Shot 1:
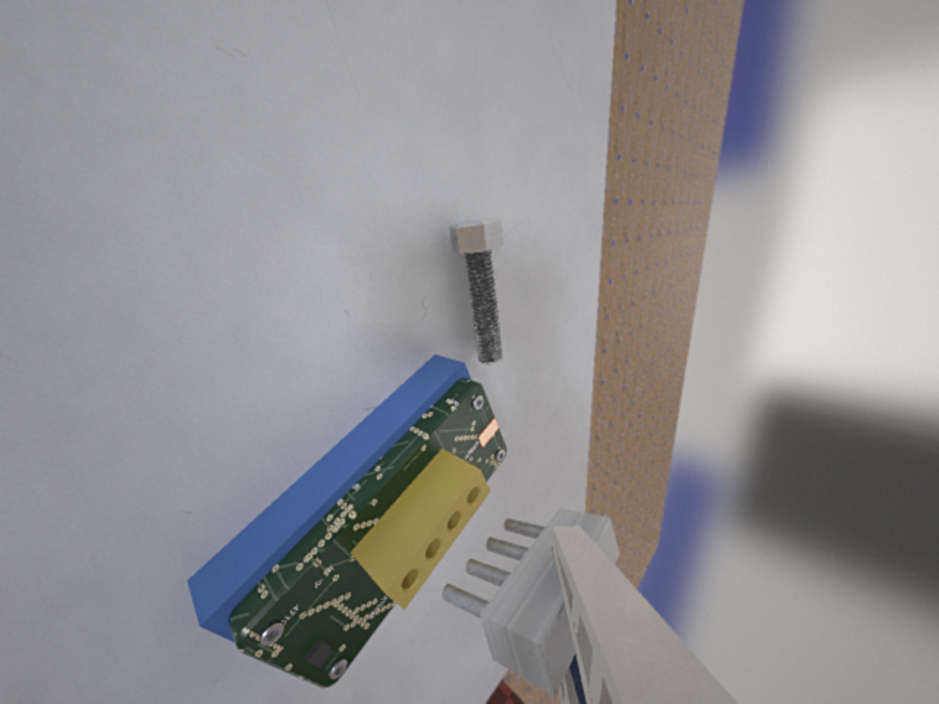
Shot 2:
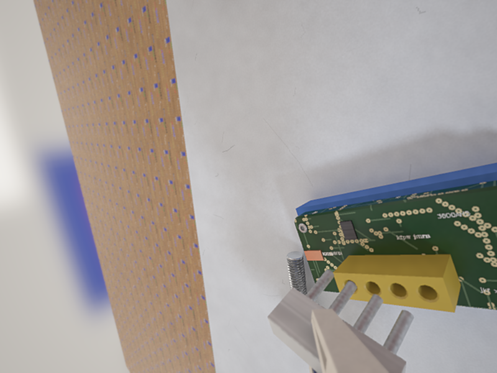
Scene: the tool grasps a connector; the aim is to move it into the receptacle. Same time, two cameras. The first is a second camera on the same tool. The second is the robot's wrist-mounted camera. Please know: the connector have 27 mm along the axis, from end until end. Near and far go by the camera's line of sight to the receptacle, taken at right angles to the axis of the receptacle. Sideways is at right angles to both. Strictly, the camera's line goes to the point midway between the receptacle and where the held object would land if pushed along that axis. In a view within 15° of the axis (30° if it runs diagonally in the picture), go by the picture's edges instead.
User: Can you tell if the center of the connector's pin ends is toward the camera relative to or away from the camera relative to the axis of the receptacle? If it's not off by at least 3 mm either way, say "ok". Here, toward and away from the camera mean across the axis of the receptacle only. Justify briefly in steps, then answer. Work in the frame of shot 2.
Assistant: Shot 2: leading end at [364, 291], receptacle at [384, 289]
Shot 1: leading end at [480, 554], receptacle at [444, 535]
Let g be the gap along the axis, d the offset away from shot 2's camera, and s the offset to the right in shot 2
s ≈ -4.2 mm
In shot 2 it looks 3.9 mm out along the axis: 0.62 g + 0.79 d + 0.03 s = 3.9
In shot 1 it looks 9.5 mm out along the axis: 0.84 g - 0.35 d - 0.41 s = 9.5
Solving: g = 8.6 mm, d = -1.6 mm
So: ok
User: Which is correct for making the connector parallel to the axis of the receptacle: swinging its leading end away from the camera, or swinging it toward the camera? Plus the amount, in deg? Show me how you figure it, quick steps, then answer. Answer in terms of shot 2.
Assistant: If it were straight, the connector would be seen about 40° from end-on
It's seen about 59° from end-on
Its rear end leans 59 - 40 = 19° away from the camera, so its leading end points toward the camera
So: 19° away
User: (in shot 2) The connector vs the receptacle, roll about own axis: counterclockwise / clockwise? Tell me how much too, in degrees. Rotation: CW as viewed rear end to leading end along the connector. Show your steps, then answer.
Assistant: Across its leading end, its midline runs from [326, 271] to [413, 317]
Matched to the receptacle, that would run from [331, 283] to [409, 302]
So it's rolled about 24° clockwise
So: 24° clockwise
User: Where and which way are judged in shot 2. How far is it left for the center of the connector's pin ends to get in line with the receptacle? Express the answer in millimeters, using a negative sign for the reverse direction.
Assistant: -4.2
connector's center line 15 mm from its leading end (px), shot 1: [534, 572]
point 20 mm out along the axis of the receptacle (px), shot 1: [509, 587]
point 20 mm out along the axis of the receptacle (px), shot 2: [361, 328]
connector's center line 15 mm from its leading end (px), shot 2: [339, 329]
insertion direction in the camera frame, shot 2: [0.69, -0.24, 0.68]
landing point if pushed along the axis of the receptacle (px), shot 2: [374, 278]
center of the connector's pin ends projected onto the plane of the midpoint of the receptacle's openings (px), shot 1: [455, 535]
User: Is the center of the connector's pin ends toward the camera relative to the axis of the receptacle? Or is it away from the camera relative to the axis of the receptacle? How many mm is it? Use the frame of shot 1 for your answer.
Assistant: 4.2 mm away
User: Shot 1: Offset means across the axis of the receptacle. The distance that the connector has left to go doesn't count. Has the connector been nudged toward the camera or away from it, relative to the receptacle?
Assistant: Away from it
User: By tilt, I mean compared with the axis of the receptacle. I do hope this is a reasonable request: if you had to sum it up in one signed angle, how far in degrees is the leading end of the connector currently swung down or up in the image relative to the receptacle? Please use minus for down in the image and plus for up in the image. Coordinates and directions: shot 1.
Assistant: -14°
